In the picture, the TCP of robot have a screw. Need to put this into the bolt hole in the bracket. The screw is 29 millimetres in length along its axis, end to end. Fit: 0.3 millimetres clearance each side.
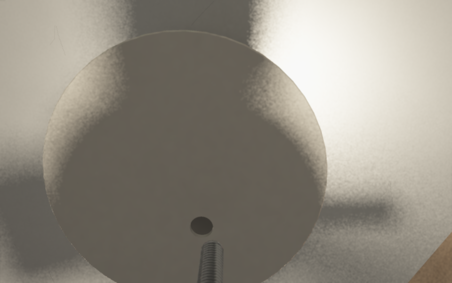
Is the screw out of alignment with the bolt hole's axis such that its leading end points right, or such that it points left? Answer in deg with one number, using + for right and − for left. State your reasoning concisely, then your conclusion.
Leading end at (212, 249)
10 mm back along its center line: (210, 275)
If it were straight, that would be at (210, 273)
The difference has a component of 0.6 px right
At about 4.32 px/mm, that's 0.6 / 4.32 = 0.1 mm
Its tail end leans asin(0.1 / 10) = 1° that way, so its leading end points left
So: -1
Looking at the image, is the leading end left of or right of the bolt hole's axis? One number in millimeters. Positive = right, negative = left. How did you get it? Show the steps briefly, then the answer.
Leading end at (212, 249), bolt hole at (201, 227)
Gap along the axis ≈ 8.7 mm
Pushed straight in, it lands at (213, 232)
Its miss has a component of 13.1 px right
Scale that way ≈ 3.48 px/mm
Offset = 13.1 / 3.48 = 3.8 mm
So: 3.8
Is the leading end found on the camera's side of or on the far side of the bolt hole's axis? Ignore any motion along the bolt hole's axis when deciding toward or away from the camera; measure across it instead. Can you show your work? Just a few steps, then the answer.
Leading end at (212, 249), bolt hole at (201, 227)
Gap along the axis ≈ 8.7 mm
Pushed straight in, it lands at (213, 232)
Its miss has a component of 4.0 px away from the camera
Scale that way ≈ 3.18 px/mm
Offset = 4.0 / 3.18 = 1.3 mm
So: Far side
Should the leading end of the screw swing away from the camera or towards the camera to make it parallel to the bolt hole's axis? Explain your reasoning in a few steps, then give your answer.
Leading end at (212, 249)
10 mm back along its center line: (210, 275)
If it were straight, that would be at (210, 273)
The difference has a component of 2.0 px away from the camera
At about 3.81 px/mm, that's 2.0 / 3.81 = 0.5 mm
Its tail end leans asin(0.5 / 10) = 3° that way, so its leading end points towards the camera
So: Away
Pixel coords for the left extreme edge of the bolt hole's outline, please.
(190, 225)
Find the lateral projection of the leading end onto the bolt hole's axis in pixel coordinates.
(198, 243)
